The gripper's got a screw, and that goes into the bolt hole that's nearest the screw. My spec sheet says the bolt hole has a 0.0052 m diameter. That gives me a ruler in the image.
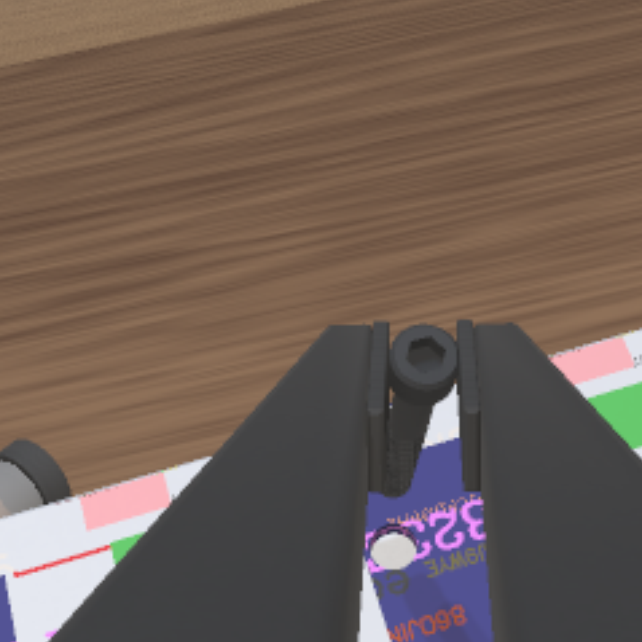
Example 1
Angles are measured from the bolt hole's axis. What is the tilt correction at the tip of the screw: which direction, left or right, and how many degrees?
Right, 6°
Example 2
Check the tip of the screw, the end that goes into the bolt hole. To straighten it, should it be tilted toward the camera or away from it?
Toward the camera
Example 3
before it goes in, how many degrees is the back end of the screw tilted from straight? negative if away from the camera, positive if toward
+2°
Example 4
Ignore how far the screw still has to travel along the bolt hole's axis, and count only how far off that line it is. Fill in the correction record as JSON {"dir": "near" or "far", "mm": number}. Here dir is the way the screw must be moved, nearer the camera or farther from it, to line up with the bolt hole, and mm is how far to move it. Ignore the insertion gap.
{"dir": "near", "mm": 2.5}
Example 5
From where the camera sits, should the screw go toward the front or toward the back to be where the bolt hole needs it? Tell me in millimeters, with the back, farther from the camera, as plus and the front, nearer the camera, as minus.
-2.5 mm
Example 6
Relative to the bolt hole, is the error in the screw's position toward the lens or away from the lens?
Away from the lens
